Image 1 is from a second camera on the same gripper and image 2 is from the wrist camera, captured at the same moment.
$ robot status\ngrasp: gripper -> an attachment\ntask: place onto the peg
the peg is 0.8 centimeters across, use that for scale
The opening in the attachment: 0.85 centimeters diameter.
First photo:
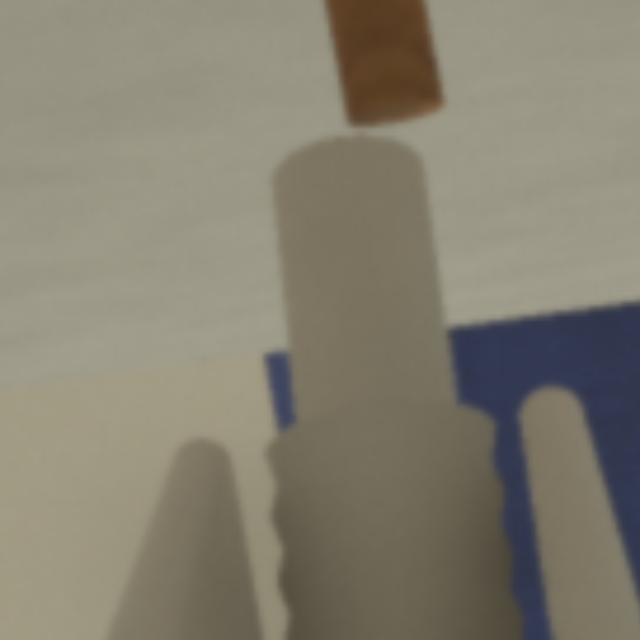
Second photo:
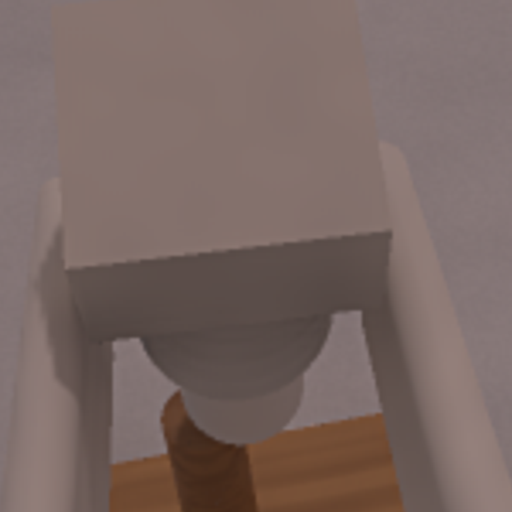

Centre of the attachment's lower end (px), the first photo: (347, 171)
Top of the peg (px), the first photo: (396, 113)
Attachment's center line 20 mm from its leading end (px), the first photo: (375, 406)
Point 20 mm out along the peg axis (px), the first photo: (443, 362)
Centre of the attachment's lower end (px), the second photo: (242, 384)
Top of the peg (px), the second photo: (200, 415)
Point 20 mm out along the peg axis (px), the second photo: (174, 287)
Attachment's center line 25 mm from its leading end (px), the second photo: (233, 294)
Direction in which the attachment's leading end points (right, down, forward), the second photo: [-0.02, 0.51, 0.86]
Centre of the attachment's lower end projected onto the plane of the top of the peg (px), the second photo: (246, 406)
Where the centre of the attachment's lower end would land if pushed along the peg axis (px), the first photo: (338, 125)

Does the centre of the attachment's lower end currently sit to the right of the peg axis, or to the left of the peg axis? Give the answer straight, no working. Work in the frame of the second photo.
Right

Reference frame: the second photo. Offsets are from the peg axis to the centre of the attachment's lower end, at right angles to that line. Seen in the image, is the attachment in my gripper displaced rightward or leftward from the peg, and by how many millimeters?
Rightward, 5 mm

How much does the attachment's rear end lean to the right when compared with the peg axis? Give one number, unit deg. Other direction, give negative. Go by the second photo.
1

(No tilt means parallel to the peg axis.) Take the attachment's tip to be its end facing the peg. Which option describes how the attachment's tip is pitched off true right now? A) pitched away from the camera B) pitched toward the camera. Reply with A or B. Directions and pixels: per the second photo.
A

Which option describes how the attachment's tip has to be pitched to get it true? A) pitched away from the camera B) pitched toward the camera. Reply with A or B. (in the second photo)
B

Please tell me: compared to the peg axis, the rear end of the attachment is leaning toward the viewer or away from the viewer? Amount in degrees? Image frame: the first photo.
19° toward
